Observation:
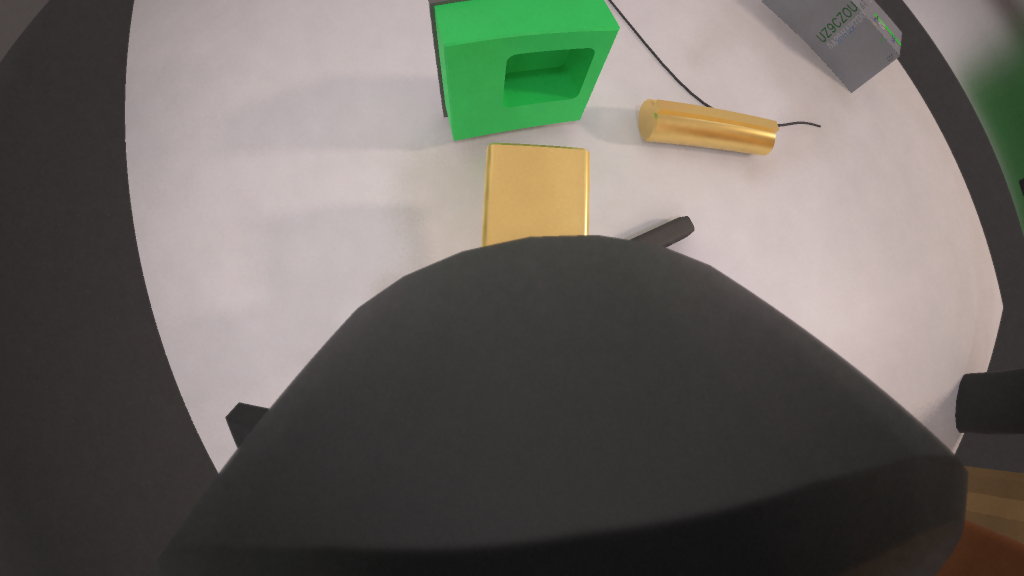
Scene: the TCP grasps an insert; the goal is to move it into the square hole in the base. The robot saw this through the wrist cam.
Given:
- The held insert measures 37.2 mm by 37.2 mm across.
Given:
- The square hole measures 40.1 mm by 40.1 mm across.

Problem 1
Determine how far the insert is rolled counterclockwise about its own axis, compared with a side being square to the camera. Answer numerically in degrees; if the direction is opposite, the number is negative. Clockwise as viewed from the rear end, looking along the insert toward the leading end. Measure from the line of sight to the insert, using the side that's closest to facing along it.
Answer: -4
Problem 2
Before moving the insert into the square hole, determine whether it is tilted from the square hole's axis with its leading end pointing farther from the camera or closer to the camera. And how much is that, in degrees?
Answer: 3 degrees closer
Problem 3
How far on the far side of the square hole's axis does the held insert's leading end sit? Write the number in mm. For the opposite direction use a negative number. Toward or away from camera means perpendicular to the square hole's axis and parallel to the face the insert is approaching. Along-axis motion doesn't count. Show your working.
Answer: Leading end at (535, 160), square hole at (546, 78)
Gap along the axis ≈ 44.1 mm
Pushed straight in, it lands at (508, 77)
Its miss has a component of 13.1 px closer to the camera
Scale that way ≈ 1.27 px/mm
Offset = 13.1 / 1.27 = 10.3 mm
Answer: -10.3
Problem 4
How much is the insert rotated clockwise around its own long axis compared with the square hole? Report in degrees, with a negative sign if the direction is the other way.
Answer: -4
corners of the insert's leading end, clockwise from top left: (490, 142), (587, 148), (571, 176), (493, 171)
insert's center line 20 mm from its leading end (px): (533, 209)
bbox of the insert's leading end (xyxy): [490, 142, 587, 176]
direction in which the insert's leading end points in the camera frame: [0.04, -1.00, 0.01]
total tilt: 18 degrees
